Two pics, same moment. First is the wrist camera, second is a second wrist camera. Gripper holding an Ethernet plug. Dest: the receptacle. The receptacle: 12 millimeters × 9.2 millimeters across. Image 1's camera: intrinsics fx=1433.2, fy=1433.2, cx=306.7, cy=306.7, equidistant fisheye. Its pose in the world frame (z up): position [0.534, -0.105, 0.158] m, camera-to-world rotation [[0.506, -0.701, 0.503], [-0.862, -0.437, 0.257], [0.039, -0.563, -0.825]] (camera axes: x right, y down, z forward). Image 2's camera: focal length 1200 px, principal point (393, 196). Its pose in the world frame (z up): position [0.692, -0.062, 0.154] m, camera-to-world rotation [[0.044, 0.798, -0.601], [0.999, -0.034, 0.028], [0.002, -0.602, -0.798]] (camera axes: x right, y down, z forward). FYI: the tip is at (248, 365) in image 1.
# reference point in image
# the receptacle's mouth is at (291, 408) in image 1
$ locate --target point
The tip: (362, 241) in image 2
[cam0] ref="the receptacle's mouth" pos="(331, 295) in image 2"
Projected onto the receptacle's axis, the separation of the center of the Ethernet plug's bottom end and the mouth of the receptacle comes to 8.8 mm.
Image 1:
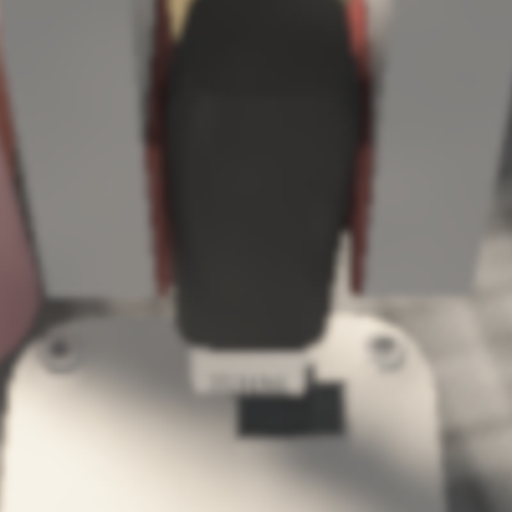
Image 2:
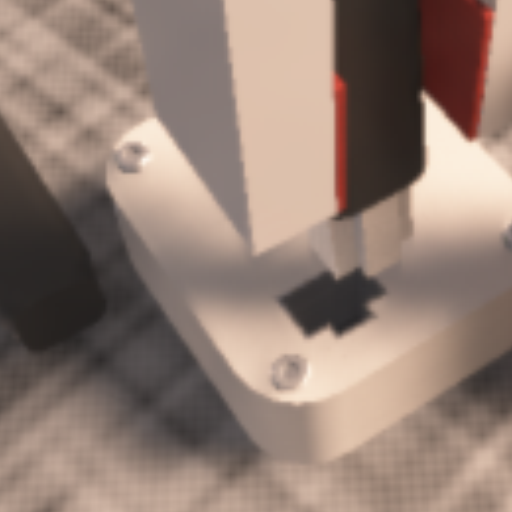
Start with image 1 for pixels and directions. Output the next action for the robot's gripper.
Tilt the Ethernet plug's upper end 3° further from the camera, pivoting on its tip. Move the Ethernet plug 5.0 mm to the right. Then slide it straight in.
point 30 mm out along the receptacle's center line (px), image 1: (301, 249)
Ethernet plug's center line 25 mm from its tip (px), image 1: (255, 236)
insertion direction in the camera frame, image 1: [-0.04, 0.56, 0.83]
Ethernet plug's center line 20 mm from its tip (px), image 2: (349, 137)
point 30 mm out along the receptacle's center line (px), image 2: (321, 153)
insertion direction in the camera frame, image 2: [0.00, 0.60, 0.80]
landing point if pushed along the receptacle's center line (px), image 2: (363, 278)
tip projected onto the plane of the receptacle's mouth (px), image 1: (247, 407)
